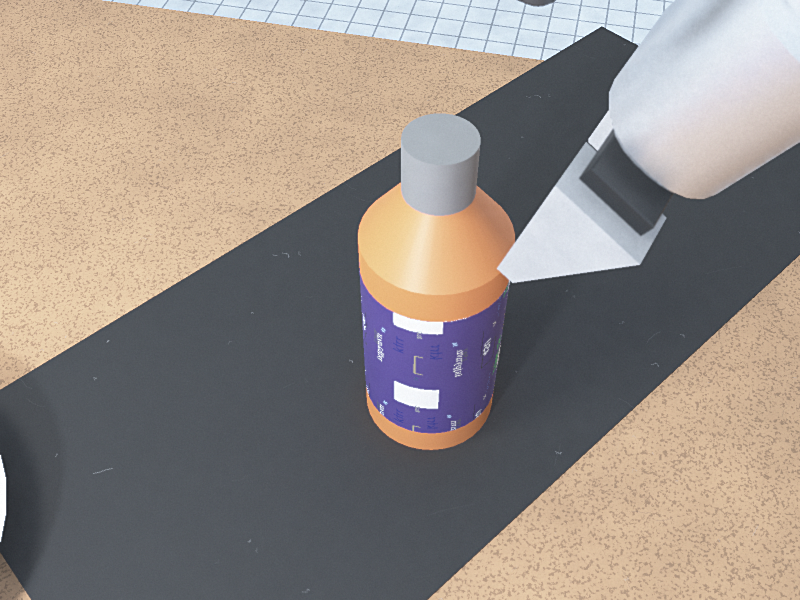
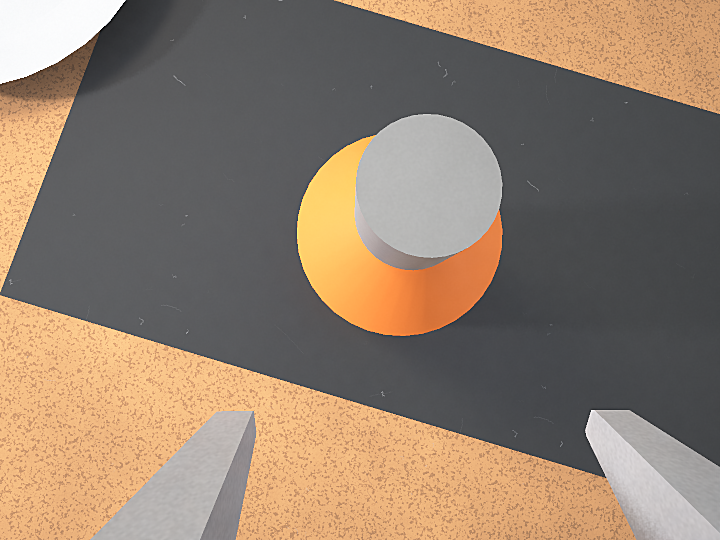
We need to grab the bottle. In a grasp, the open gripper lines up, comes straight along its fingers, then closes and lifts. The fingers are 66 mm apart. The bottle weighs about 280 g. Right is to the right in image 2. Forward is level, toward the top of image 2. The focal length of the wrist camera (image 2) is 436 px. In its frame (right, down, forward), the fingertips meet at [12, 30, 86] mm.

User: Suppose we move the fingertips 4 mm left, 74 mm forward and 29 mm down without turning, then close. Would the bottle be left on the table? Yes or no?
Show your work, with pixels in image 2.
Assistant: Open fingertips: [269, 121] and [504, 124]
Their height above the table: 126 mm
Way in: clear.
The fingers overlap it by 45 mm from their tips.
Width at the pads: 27 mm
Once gripped, the pads press on it head-on.
Weight: about 280 g
Center of mass: [387, 252]
The pads can hold that.
Answer: No
